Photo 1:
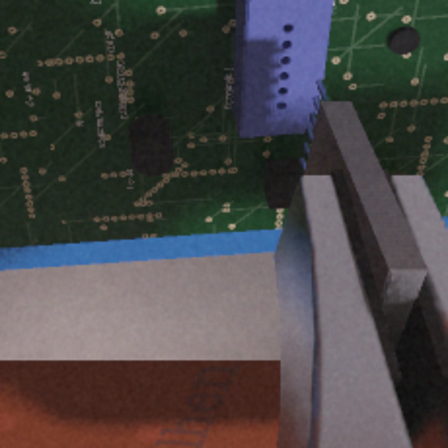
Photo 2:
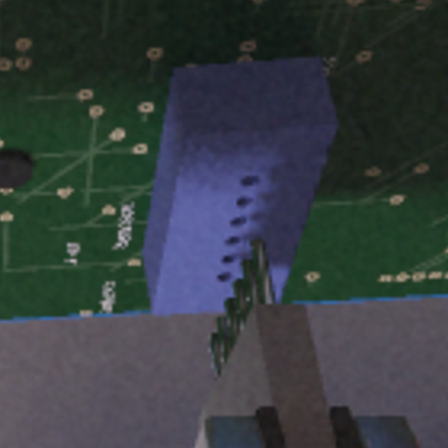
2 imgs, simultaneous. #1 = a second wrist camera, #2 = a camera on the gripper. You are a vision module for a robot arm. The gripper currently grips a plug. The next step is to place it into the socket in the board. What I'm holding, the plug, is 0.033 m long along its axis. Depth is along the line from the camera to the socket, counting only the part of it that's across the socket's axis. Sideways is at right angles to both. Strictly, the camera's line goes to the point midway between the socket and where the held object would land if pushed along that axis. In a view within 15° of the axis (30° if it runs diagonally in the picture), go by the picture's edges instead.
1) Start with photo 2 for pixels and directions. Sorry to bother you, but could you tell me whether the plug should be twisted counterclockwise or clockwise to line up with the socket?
Counterclockwise

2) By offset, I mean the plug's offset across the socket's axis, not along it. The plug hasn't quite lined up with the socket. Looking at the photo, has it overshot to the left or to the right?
It has overshot to the left.

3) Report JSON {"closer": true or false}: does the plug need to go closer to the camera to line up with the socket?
{"closer": false}
